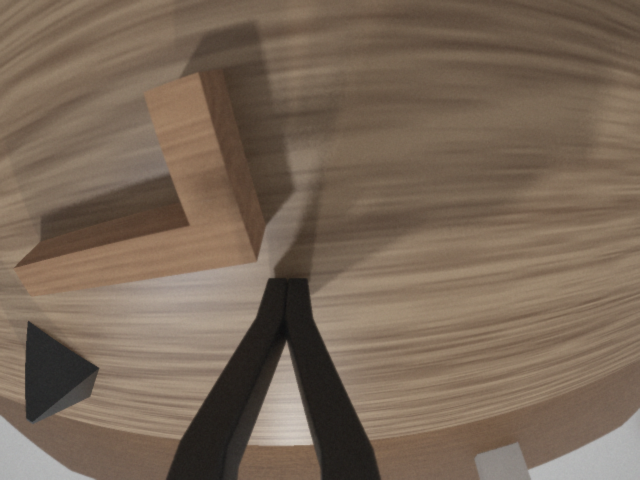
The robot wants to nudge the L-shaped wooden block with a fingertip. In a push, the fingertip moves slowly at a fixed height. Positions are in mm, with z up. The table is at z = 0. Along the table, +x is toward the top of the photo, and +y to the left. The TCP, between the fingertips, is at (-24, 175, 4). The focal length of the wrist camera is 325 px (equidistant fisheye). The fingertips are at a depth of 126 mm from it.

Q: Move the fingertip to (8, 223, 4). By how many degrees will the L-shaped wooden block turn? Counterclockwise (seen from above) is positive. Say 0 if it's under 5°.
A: 8

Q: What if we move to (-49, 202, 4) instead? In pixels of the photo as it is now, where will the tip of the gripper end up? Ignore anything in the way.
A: (232, 332)

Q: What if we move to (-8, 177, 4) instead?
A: (278, 257)

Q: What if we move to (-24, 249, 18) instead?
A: (111, 309)

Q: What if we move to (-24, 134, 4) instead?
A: (390, 290)
